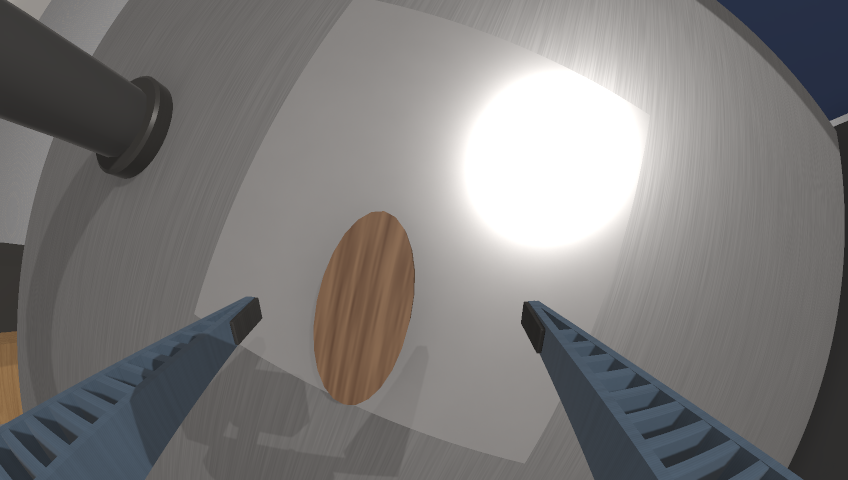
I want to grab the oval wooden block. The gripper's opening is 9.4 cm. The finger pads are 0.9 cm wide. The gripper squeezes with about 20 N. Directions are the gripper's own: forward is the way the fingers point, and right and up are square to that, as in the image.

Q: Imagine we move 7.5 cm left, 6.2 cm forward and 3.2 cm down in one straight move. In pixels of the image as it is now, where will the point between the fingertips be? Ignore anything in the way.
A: (273, 307)

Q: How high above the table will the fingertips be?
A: 1.2 cm

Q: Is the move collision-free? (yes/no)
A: no

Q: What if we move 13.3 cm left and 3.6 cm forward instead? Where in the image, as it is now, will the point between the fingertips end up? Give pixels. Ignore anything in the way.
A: (162, 267)
